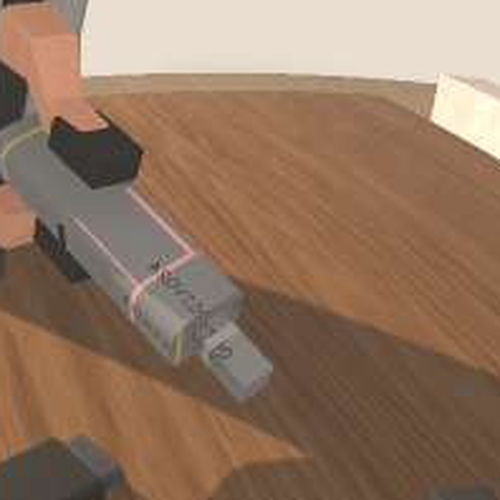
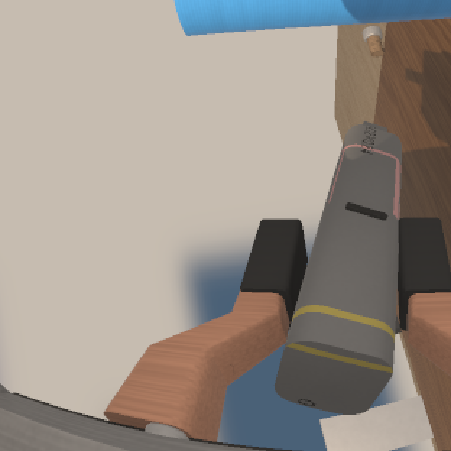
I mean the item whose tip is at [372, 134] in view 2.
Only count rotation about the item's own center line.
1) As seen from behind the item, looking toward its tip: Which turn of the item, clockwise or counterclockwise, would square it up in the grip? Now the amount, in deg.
18° counterclockwise
